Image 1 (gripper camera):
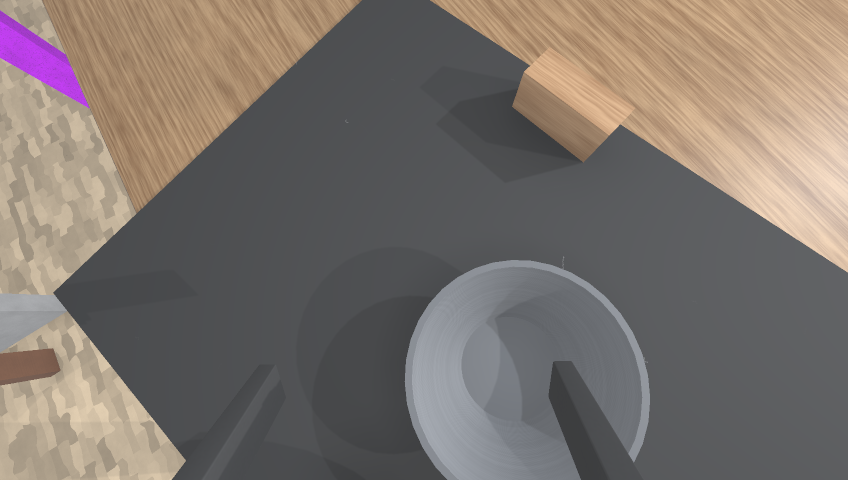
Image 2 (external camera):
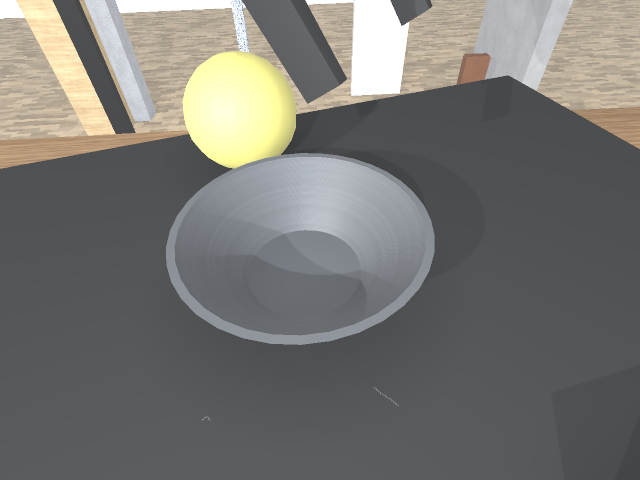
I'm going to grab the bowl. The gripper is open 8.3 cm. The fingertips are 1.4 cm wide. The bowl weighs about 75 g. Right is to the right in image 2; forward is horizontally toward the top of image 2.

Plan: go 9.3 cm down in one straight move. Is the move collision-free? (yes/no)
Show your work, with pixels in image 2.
Path of the gripper's tip: [380, 47] to [365, 221]
Height above the table: 9.5 cm to 0.2 cm
After 8.8 cm, a finger hits the bowl at [320, 266].
Answer: no
